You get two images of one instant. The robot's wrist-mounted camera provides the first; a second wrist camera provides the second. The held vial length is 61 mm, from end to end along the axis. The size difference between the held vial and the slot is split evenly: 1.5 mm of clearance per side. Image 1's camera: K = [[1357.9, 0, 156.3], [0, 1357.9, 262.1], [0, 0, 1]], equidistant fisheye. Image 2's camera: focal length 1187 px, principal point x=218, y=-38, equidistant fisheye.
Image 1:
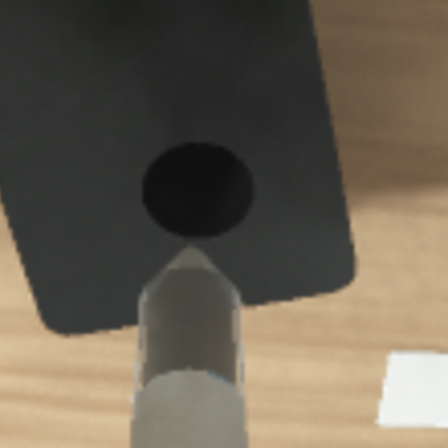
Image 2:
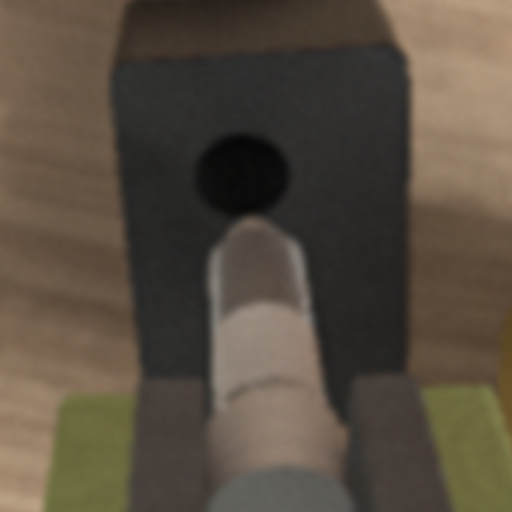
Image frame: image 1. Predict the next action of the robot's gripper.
It's lined up and straight, so slide it straight in.
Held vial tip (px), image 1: x=190, y=257
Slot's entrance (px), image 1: x=197, y=191
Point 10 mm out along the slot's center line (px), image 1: x=198, y=231
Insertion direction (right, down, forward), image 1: [0.02, -0.56, 0.83]
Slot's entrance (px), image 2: x=242, y=176
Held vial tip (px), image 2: x=252, y=226
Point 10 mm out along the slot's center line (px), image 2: x=244, y=207
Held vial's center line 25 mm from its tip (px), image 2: x=261, y=323
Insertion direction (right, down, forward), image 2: [-0.02, -0.28, 0.96]
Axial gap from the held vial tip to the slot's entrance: 15.7 mm
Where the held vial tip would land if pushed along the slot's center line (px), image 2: x=247, y=177
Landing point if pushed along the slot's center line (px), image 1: x=191, y=191

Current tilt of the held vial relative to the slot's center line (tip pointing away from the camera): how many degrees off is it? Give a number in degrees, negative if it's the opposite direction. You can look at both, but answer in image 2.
0

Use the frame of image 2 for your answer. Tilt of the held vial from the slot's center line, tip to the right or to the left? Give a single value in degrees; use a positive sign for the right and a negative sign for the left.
0
